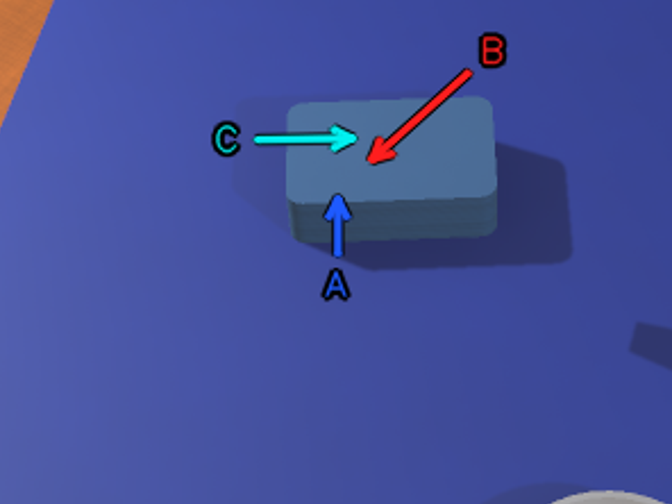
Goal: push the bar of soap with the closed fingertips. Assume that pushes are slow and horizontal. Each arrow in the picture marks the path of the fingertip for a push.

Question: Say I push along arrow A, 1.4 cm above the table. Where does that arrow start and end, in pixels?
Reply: From (337, 253) to (337, 199)

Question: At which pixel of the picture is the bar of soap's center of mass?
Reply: (391, 169)

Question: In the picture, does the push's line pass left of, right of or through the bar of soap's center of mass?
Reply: Left of it

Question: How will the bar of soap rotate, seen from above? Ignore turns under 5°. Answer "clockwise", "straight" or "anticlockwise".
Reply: clockwise
